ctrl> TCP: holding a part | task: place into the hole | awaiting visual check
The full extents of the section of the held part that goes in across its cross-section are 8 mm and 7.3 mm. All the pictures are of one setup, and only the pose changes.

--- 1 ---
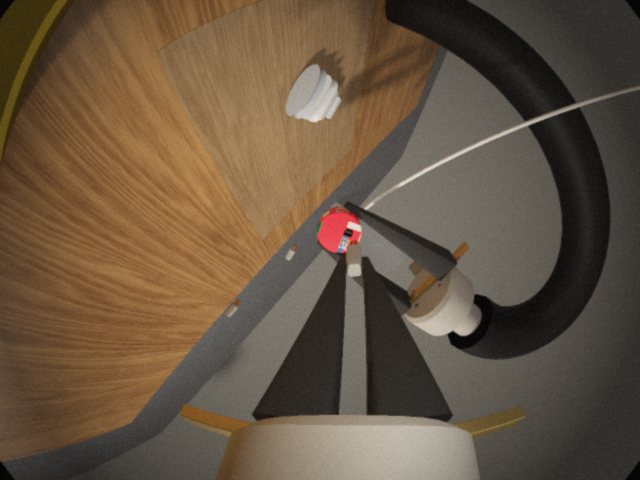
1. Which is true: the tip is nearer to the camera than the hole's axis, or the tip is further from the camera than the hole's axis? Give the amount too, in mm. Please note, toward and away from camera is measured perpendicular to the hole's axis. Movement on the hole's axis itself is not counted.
0.8 mm further
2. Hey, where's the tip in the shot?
(354, 244)
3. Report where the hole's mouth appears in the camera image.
(348, 232)
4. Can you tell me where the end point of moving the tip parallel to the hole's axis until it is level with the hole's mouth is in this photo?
(353, 233)

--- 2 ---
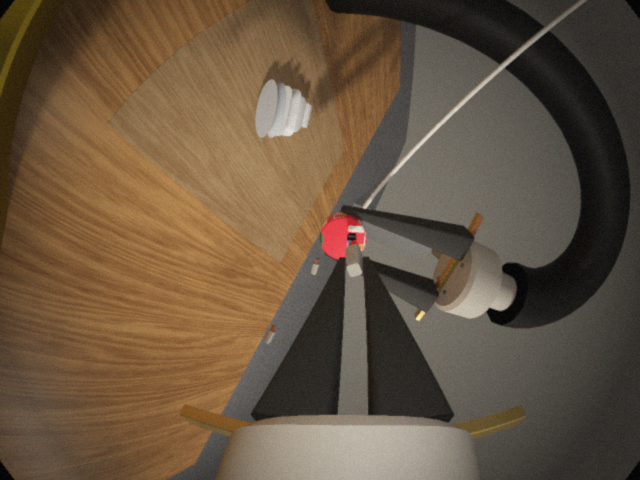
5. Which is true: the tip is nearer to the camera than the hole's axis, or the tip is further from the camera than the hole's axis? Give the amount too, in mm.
1.7 mm further
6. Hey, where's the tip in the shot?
(353, 244)
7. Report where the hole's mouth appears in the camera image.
(351, 236)
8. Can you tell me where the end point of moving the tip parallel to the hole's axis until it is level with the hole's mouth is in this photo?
(353, 238)

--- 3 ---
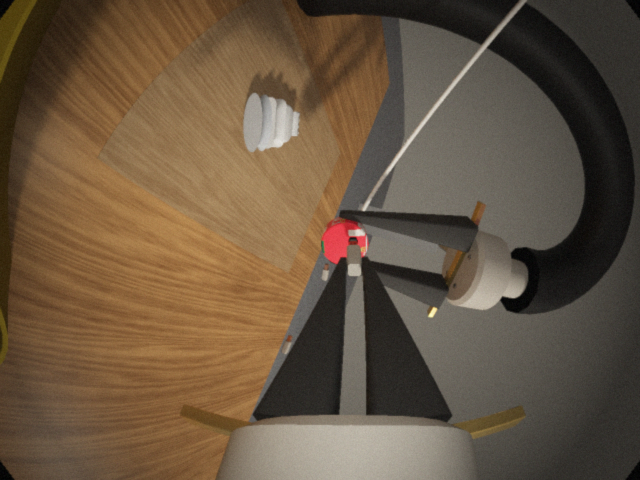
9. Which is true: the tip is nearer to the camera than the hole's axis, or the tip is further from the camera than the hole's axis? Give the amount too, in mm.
0.1 mm nearer
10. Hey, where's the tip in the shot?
(353, 244)
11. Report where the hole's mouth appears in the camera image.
(353, 241)
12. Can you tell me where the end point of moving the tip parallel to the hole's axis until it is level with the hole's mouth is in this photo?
(353, 241)

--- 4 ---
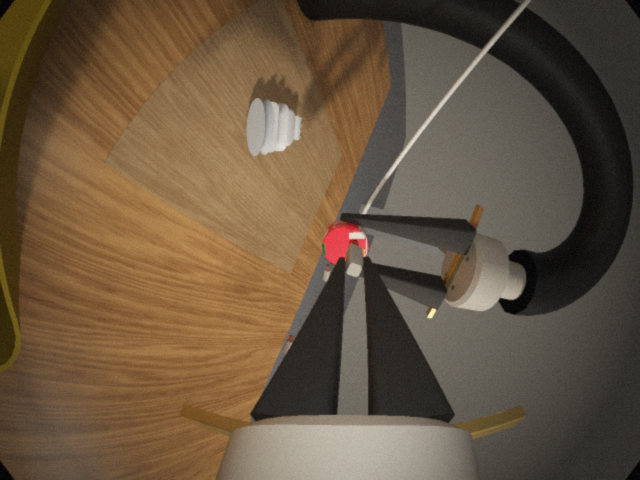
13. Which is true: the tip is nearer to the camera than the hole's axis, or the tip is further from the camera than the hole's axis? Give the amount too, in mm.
4.5 mm nearer
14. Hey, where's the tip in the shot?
(353, 244)
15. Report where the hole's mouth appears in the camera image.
(353, 243)
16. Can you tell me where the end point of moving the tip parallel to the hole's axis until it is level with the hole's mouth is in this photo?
(353, 238)

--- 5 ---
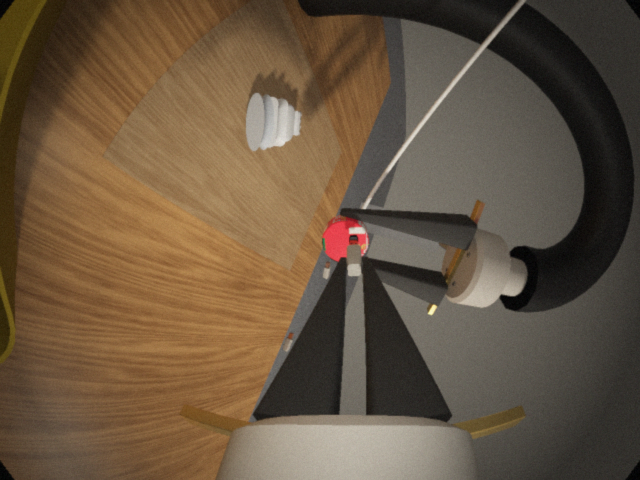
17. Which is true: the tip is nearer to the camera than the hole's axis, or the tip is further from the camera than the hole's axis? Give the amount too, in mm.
0.0 mm
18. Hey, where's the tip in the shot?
(353, 244)
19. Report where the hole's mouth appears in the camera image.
(353, 238)
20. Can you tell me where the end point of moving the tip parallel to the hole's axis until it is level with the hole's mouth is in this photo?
(353, 238)

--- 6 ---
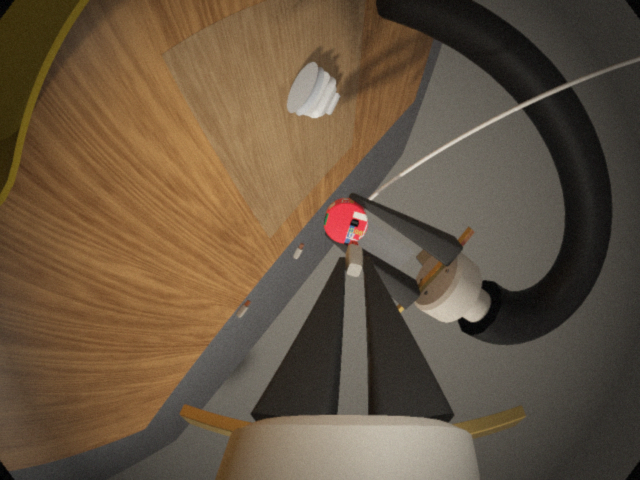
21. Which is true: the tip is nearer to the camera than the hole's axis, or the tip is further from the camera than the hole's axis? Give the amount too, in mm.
7.6 mm further
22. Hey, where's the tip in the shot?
(353, 244)
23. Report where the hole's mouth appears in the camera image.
(354, 222)
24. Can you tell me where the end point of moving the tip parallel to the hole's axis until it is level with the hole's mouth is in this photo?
(353, 230)

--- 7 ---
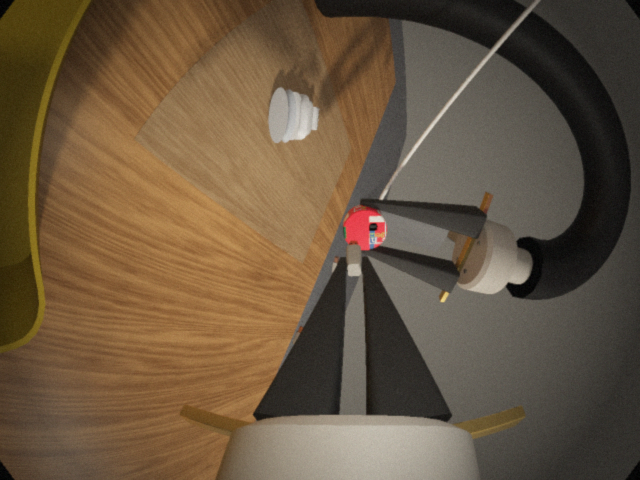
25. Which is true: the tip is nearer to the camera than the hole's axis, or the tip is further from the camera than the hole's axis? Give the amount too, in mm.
2.2 mm further
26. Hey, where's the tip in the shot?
(353, 244)
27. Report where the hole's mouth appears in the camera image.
(373, 227)
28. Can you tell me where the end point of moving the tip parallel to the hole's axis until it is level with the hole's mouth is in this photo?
(353, 231)

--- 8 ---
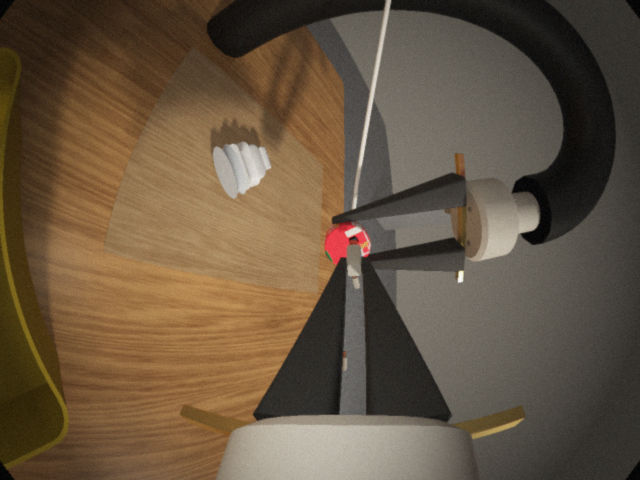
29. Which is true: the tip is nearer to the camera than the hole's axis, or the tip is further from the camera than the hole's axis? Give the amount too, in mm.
1.7 mm nearer
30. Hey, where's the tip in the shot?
(353, 244)
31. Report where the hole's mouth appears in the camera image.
(353, 240)
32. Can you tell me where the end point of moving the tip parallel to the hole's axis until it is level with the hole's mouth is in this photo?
(352, 238)
